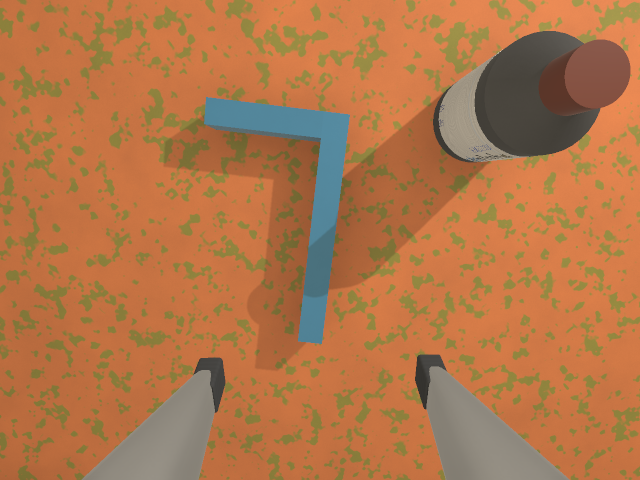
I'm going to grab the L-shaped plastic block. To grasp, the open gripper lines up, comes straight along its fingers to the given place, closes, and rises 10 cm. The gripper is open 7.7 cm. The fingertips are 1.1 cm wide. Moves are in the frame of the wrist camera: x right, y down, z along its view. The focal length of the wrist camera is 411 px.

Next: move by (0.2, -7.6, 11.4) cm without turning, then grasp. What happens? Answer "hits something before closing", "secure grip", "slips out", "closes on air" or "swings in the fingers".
closes on air

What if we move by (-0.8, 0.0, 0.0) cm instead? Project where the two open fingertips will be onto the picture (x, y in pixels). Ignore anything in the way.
(205, 370) and (396, 367)

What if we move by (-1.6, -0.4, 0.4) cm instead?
(188, 358) and (375, 355)

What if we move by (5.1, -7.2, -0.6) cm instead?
(351, 189) and (550, 186)

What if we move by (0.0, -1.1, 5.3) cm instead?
(247, 318) and (392, 316)

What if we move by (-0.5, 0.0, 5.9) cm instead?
(241, 336) and (382, 334)

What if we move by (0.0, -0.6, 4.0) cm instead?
(243, 334) and (397, 331)

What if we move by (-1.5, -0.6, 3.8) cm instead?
(212, 334) and (367, 332)

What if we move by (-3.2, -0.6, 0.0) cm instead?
(145, 356) and (336, 353)
